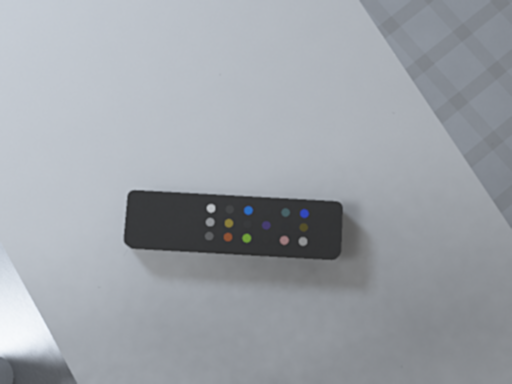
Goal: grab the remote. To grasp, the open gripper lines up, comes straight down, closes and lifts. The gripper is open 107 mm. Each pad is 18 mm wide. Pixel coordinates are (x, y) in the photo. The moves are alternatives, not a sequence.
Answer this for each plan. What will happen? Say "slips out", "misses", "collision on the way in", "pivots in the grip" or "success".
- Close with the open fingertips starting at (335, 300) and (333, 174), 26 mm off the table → misses
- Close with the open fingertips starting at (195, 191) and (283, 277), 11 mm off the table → collision on the way in
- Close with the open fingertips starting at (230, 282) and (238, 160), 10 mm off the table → success
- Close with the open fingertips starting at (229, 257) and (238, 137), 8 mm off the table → success
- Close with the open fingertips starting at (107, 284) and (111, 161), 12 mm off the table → misses
